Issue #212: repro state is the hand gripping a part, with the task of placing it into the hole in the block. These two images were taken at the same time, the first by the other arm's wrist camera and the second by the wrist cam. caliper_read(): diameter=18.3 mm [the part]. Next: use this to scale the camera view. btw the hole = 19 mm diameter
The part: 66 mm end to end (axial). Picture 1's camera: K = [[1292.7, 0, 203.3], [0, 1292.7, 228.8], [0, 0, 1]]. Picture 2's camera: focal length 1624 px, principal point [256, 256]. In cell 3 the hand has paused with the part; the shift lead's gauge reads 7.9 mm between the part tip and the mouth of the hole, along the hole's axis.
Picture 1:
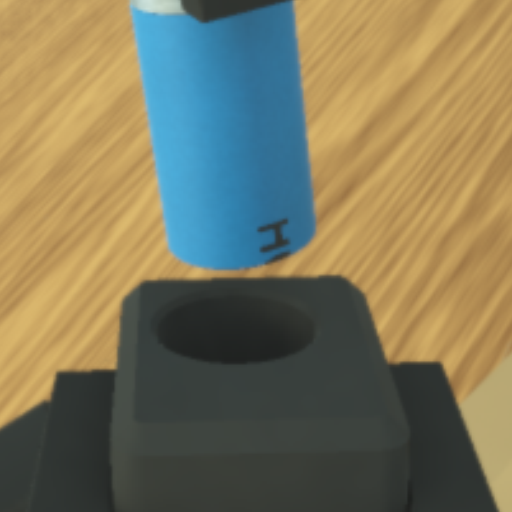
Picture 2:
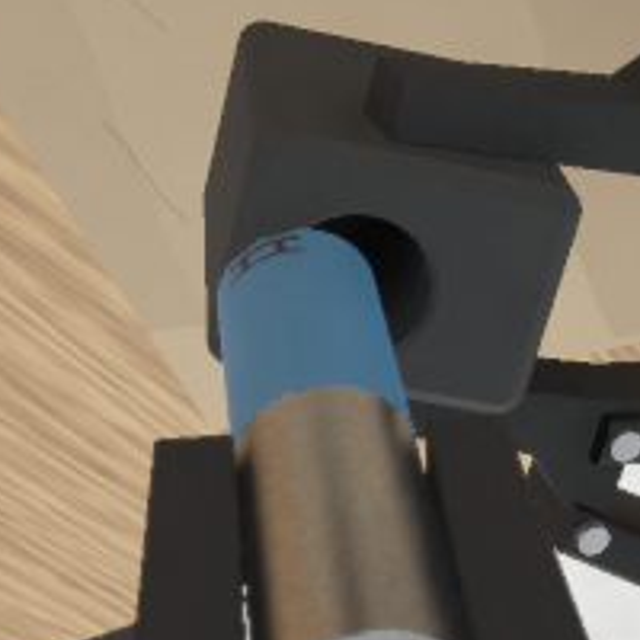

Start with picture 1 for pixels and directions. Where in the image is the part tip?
[242, 236]
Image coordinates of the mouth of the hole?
[235, 323]
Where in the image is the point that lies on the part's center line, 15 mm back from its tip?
[227, 123]
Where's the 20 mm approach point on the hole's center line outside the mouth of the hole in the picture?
[234, 164]
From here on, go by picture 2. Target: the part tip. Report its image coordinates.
[296, 296]
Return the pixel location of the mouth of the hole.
[354, 290]
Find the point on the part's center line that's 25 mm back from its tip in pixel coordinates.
[319, 425]
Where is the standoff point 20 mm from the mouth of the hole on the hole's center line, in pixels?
[371, 365]
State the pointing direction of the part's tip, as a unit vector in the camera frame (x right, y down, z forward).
[-0.07, -0.50, 0.86]
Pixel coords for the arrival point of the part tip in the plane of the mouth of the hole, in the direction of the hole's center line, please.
[292, 269]
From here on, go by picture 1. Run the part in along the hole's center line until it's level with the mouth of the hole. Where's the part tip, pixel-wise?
[242, 295]
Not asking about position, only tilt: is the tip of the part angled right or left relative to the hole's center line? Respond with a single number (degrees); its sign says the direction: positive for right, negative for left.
6
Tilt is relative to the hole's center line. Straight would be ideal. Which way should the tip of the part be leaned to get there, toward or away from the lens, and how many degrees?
Toward the lens, 4°
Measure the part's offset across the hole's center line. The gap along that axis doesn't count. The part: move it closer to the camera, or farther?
Closer
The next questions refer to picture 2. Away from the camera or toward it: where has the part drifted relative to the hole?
Toward it
